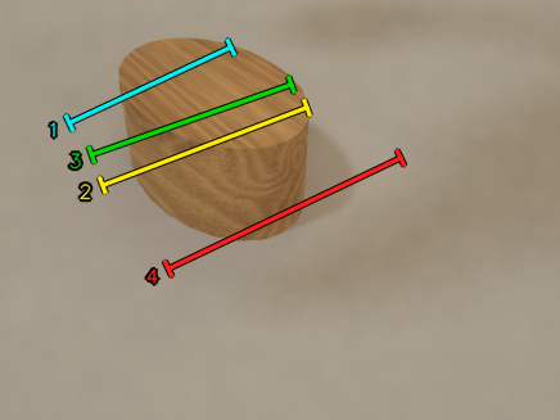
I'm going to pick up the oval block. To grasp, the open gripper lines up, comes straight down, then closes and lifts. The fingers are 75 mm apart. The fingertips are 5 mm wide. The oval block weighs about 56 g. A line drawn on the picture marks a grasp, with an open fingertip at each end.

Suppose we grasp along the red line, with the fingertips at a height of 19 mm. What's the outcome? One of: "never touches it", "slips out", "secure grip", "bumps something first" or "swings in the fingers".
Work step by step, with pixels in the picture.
Open fingertips: (168, 268) and (400, 157)
Way in: clear.
Between the pads: nothing. They close 7 mm to the side of it.
Answer: never touches it
